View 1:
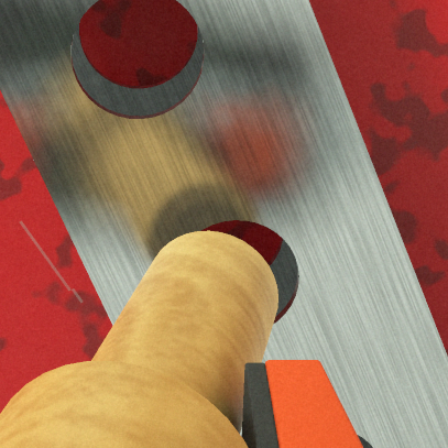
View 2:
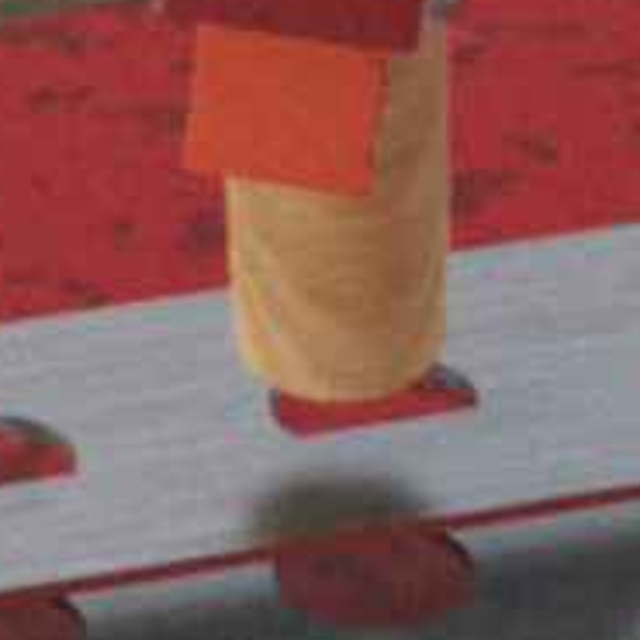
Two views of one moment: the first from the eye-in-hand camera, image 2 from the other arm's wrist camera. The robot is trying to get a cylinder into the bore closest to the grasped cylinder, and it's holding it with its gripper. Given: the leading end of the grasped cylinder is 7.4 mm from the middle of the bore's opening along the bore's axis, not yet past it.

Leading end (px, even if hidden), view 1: [214, 286]
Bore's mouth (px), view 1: [236, 279]
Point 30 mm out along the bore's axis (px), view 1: [258, 393]
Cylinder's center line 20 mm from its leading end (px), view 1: [181, 361]
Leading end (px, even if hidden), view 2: [340, 344]
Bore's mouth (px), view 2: [373, 401]
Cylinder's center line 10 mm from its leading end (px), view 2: [337, 255]
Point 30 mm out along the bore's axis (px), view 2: [371, 78]
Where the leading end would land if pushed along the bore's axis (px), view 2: [341, 421]
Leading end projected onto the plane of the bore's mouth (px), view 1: [211, 263]
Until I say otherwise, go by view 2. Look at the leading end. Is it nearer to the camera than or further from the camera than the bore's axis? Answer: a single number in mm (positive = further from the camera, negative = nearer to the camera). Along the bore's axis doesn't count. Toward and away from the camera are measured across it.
-3.2
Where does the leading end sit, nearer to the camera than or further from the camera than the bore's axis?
Nearer
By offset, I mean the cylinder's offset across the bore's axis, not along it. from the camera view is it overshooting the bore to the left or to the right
to the left
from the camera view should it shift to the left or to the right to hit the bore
to the right
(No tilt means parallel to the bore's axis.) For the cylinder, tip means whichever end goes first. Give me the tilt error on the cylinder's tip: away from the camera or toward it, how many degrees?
Away from the camera, 14.4°
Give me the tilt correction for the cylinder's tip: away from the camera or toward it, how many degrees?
Toward the camera, 14.4°
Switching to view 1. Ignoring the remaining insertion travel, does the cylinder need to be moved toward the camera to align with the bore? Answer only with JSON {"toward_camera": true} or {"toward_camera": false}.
{"toward_camera": false}
